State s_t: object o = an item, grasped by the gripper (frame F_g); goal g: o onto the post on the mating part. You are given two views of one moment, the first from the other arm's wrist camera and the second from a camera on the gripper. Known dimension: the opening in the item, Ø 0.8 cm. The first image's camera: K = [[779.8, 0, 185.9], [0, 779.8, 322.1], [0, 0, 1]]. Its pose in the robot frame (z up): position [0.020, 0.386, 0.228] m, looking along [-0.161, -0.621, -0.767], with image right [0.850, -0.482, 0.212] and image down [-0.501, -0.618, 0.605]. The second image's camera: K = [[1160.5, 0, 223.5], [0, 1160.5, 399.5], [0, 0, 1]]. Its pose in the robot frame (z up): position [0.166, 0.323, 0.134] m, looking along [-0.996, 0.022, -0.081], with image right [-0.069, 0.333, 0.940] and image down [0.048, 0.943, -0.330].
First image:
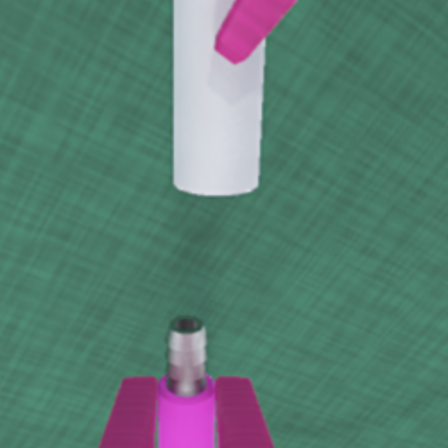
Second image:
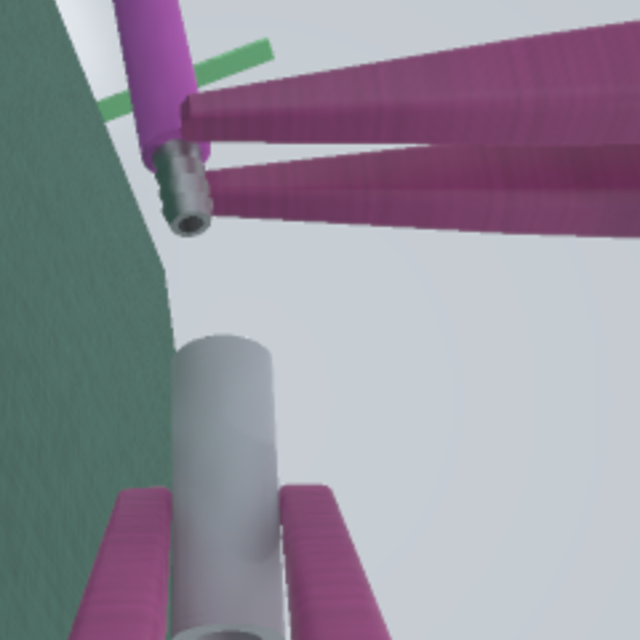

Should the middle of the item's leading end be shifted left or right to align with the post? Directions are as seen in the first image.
left

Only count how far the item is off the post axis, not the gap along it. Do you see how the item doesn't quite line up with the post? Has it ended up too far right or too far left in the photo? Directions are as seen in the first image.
It's ended up too far right.

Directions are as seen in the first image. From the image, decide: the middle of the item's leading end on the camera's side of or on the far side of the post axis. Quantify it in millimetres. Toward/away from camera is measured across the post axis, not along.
0.0 mm

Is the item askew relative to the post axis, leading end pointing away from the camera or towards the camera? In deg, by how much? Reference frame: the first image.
towards, 8.9°
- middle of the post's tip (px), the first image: (186,324)
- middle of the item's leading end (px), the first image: (215,184)
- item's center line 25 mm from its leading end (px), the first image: (220,11)
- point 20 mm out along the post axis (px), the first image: (186,220)
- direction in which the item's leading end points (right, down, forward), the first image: [-0.01, 0.91, 0.42]
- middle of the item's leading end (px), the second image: (222,360)
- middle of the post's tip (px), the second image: (190,224)
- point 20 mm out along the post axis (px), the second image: (214,340)
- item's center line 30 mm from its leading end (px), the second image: (226,578)
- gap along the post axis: 26.1 mm
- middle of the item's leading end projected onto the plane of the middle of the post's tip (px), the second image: (190,204)
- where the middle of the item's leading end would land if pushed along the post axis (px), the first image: (212,325)
